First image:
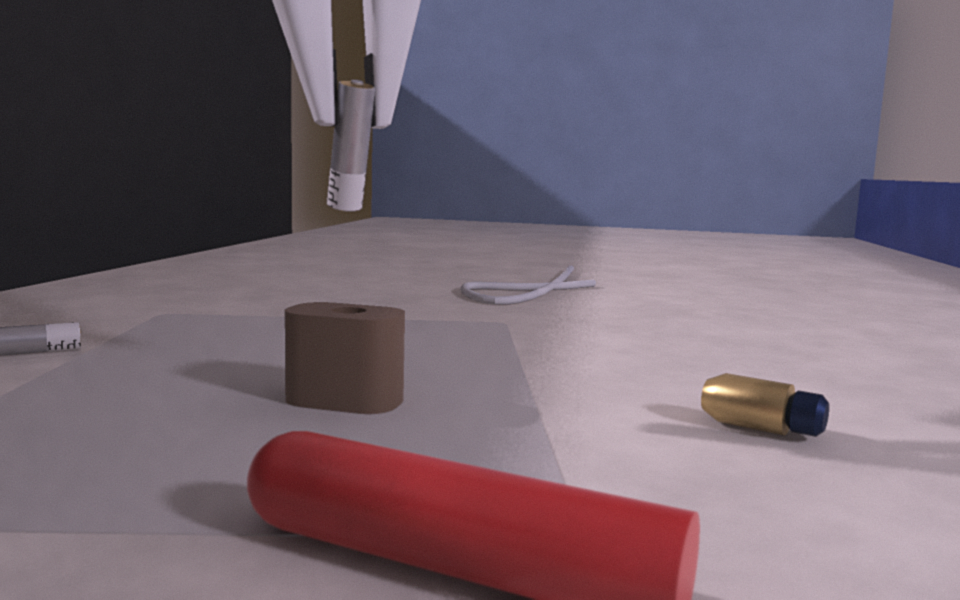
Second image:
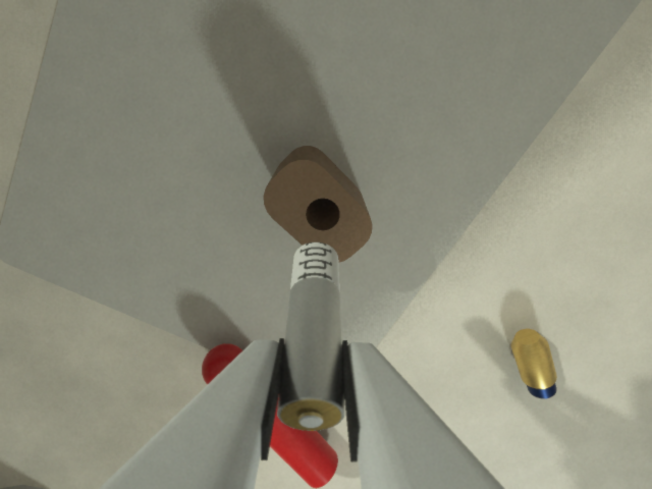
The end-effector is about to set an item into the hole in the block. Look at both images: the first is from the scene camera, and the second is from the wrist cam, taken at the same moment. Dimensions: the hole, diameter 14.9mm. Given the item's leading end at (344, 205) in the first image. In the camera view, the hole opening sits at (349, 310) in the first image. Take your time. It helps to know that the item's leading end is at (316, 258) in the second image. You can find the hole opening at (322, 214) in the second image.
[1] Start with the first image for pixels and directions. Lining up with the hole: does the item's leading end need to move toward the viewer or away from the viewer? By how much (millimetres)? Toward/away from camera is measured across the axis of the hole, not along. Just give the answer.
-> Away, 0.6 mm
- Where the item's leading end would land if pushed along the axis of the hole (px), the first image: (343, 310)

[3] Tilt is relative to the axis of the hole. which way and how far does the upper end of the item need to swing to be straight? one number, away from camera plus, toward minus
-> +14.4°

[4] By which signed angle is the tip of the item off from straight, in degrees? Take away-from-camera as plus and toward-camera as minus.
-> +14.4°

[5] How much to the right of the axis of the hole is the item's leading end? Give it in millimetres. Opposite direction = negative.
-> -2.2
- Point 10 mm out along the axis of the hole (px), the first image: (349, 287)
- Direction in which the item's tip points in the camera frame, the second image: [-0.01, -0.60, 0.80]
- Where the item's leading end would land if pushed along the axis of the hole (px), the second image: (317, 214)
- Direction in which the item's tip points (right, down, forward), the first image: [-0.16, 0.91, 0.39]
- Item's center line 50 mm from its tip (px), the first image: (357, 84)

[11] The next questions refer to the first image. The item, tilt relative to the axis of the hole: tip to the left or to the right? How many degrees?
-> Left, 5.3°
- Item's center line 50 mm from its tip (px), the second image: (310, 416)

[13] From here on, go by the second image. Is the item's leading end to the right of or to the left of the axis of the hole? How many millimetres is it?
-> Left, 2.2 mm

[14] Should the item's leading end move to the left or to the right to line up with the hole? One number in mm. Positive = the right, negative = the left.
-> 2.2
